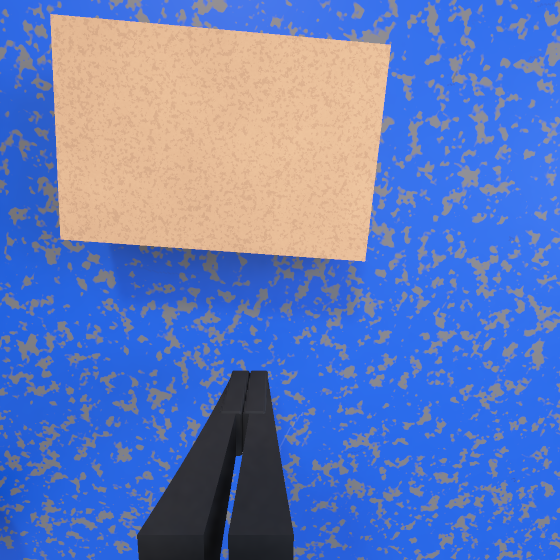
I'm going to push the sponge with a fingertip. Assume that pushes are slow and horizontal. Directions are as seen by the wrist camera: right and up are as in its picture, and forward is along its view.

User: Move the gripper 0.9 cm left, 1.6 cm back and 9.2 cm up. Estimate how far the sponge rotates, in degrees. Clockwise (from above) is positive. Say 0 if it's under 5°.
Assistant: 0

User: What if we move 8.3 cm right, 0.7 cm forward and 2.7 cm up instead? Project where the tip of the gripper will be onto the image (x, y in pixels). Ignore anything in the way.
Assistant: (439, 320)

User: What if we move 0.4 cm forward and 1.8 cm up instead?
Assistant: (251, 341)

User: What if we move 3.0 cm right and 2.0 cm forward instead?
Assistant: (316, 373)

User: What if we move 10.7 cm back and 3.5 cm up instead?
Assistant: (91, 430)

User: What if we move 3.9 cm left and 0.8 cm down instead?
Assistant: (155, 407)
